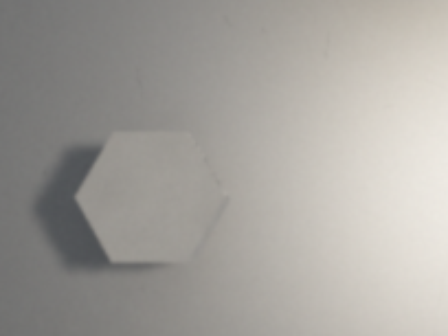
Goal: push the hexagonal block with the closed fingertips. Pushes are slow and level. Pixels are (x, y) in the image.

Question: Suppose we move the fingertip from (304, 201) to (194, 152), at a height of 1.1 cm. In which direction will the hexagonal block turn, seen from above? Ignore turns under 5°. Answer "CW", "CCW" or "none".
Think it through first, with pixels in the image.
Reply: In the image, it goes mostly left.
The center of mass is at (157, 198). Projected to the push's height, it's at (161, 200).
The push's line passes above the center of mass.
Pushing left, above the center of mass, turns it counterclockwise.
Answer: CCW
